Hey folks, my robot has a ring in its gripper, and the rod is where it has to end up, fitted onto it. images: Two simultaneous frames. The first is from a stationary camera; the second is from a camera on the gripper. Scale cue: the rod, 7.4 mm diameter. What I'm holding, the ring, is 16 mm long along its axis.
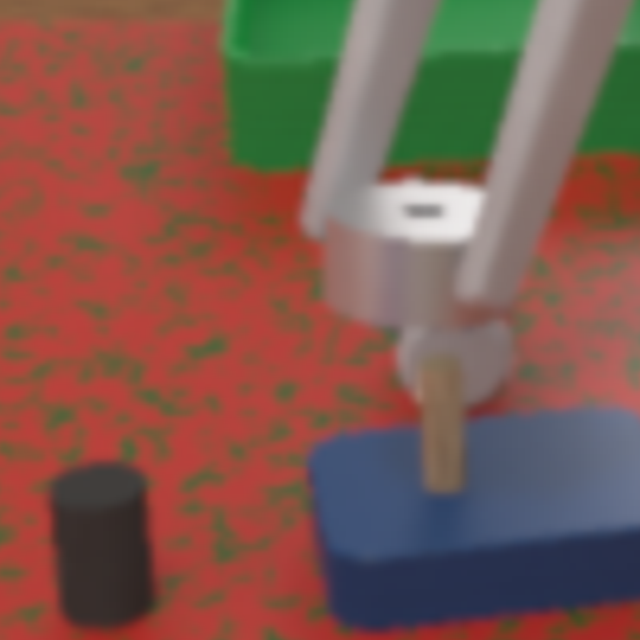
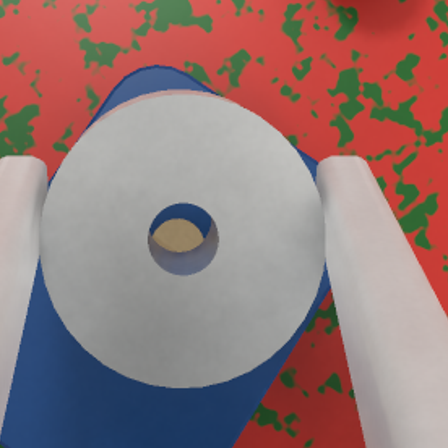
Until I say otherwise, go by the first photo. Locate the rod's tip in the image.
(440, 363)

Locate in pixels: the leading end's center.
(420, 300)

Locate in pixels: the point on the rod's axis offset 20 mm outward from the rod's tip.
(435, 255)

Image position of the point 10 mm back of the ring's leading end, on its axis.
(422, 242)

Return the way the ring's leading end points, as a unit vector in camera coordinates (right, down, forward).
[-0.05, 0.98, 0.21]

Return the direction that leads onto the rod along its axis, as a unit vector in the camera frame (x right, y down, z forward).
[0.03, 0.95, 0.32]

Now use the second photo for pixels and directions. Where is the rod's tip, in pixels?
(177, 246)

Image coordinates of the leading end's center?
(179, 219)

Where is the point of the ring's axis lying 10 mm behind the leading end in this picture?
(181, 231)

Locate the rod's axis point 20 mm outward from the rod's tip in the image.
(177, 249)

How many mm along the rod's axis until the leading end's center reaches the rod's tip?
13 mm

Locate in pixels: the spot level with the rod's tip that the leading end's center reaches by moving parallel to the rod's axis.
(179, 219)

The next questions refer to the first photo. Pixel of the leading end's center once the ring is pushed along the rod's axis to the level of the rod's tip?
(423, 369)

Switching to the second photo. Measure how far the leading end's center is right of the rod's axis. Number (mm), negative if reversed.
0

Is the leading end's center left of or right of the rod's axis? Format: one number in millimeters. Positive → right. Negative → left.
0

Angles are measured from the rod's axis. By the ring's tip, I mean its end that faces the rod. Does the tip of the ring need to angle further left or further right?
Further right

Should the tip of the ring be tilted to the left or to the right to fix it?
The tip should be tilted to the right.

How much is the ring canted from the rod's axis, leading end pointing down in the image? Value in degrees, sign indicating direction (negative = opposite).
-8

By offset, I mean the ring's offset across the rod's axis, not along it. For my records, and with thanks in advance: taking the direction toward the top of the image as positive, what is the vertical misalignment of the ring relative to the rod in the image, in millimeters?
+4 mm

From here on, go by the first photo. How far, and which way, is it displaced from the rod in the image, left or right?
3 mm left

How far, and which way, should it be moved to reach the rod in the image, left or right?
3 mm right

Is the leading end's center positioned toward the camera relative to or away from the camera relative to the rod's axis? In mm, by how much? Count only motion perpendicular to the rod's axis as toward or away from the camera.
Toward, 2 mm
